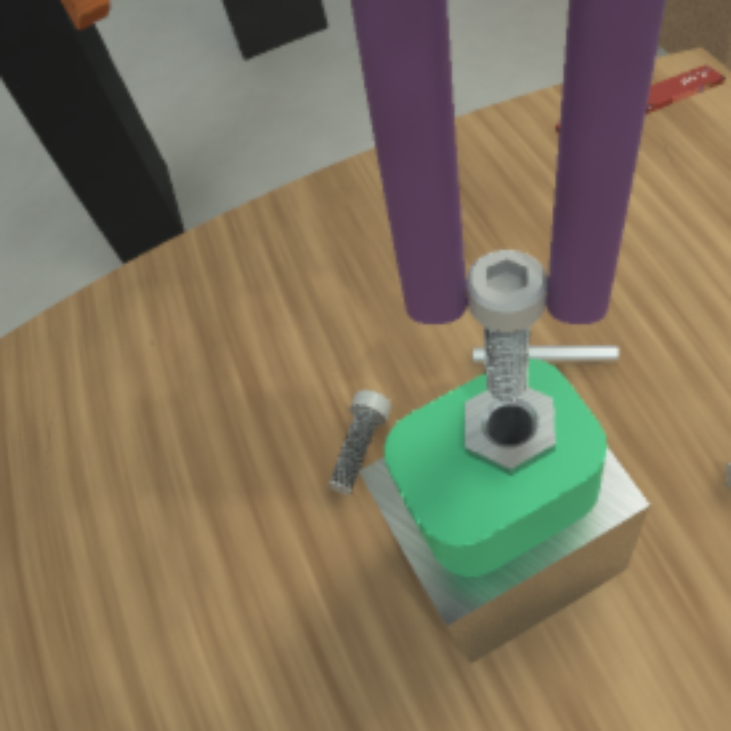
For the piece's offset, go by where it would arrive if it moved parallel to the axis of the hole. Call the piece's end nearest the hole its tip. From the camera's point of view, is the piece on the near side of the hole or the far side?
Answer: The far side.
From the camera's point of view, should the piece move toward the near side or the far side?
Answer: Toward the near side.
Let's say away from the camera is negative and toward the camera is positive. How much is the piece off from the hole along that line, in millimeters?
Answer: -3.8 mm
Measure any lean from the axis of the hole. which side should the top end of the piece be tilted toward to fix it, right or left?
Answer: left
